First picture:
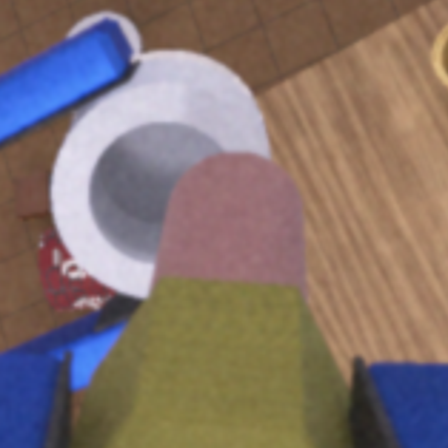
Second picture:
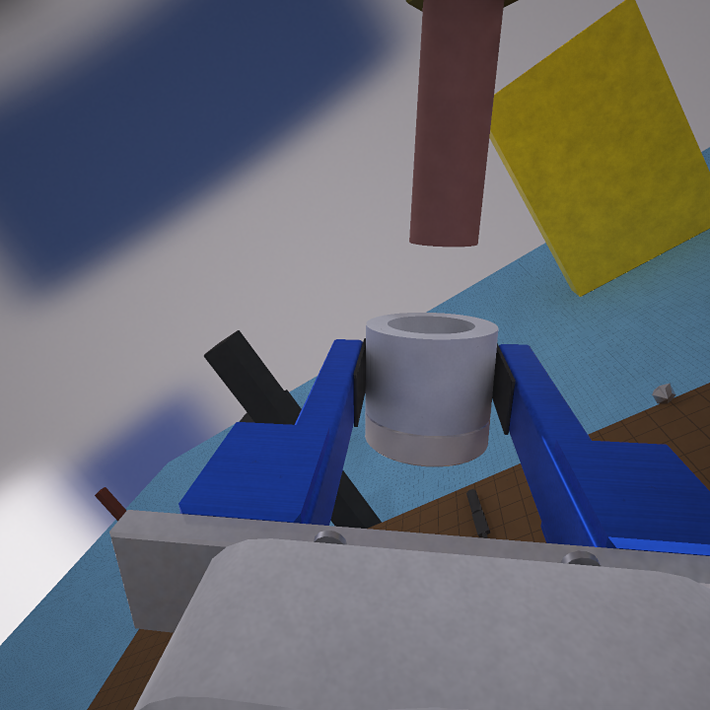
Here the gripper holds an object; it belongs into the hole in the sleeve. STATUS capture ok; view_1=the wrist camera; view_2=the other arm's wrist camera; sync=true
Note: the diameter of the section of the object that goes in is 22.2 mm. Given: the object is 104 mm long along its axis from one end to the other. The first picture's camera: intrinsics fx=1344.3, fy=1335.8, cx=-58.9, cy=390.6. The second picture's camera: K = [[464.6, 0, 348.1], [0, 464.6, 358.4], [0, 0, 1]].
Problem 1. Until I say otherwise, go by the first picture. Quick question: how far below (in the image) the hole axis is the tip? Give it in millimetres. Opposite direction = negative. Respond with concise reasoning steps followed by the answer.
Tip at [234, 215], hole at [162, 194]
Gap along the axis ≈ 24.8 mm
Pushed straight in, it lands at [231, 179]
Its miss has a component of 17.6 px up in the image
Scale that way ≈ 5.27 px/mm
Offset = 17.6 / 5.27 = 3.3 mm
Final answer: -3.3

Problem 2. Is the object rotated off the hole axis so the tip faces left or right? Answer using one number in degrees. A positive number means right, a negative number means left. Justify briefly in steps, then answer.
Tip at [234, 215]
50 mm back along its center line: [224, 332]
If it were straight, that would be at [243, 313]
The difference has a component of 17.9 px left
At about 7.6 px/mm, that's 17.9 / 7.6 = 2.4 mm
Its back end leans asin(2.4 / 50) = 3° that way, so its tip points right
Final answer: 3

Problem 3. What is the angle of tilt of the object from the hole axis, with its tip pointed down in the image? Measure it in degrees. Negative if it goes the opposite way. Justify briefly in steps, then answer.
Tip at [234, 215]
50 mm back along its center line: [224, 332]
If it were straight, that would be at [243, 313]
The difference has a component of 19.8 px down in the image
At about 6.99 px/mm, that's 19.8 / 6.99 = 2.8 mm
Its back end leans asin(2.8 / 50) = 3° that way, so its tip points up in the image
Final answer: -3
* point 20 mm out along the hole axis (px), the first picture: [159, 223]
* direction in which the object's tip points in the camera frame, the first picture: [0.22, -0.43, 0.87]
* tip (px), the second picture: [443, 242]
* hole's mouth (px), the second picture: [430, 324]
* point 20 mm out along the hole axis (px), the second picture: [433, 260]
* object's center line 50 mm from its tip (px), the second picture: [457, 67]
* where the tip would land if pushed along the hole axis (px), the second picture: [439, 317]

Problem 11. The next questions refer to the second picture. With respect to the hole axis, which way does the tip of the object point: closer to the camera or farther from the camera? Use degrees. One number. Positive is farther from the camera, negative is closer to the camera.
4
